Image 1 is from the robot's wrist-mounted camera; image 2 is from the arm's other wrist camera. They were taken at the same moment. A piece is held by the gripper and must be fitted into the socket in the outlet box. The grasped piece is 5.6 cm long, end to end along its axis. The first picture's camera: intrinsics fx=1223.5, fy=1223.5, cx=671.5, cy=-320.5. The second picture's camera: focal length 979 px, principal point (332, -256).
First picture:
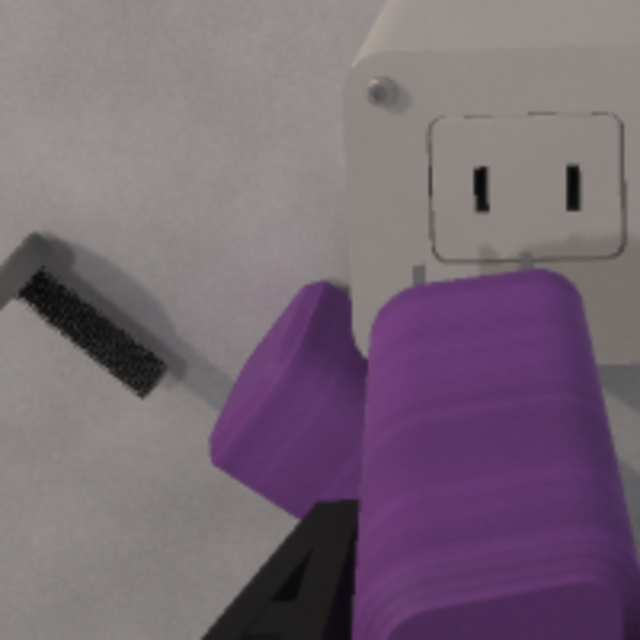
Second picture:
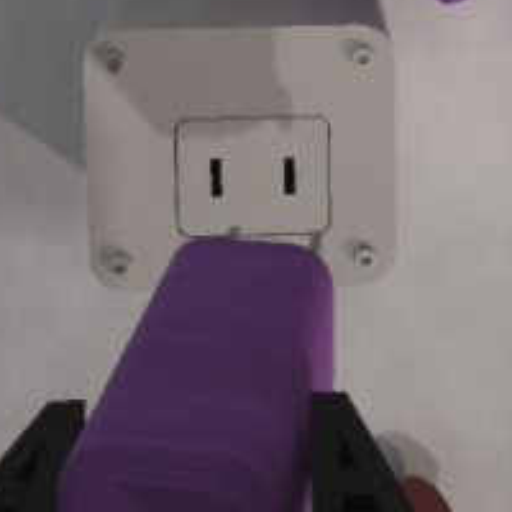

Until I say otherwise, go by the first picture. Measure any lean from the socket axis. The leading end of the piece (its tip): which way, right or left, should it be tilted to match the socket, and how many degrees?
Right, 10°
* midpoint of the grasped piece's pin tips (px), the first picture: (473, 280)
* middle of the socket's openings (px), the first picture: (527, 189)
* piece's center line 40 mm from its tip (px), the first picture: (493, 547)
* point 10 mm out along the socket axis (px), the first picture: (520, 229)
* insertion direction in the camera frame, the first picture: [-0.03, -0.12, 0.99]
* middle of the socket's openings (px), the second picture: (252, 176)
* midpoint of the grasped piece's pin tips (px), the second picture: (276, 248)
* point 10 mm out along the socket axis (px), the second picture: (249, 208)
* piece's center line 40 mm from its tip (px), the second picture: (205, 454)
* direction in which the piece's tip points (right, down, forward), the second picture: [0.14, -0.07, 0.99]
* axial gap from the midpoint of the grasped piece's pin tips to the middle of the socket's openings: 21.1 mm
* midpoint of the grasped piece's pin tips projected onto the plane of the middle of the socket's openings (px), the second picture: (280, 177)
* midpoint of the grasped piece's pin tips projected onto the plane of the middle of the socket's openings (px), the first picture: (493, 188)

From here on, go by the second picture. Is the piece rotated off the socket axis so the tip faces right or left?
right

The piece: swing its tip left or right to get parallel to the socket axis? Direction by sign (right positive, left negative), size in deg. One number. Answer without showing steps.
-10
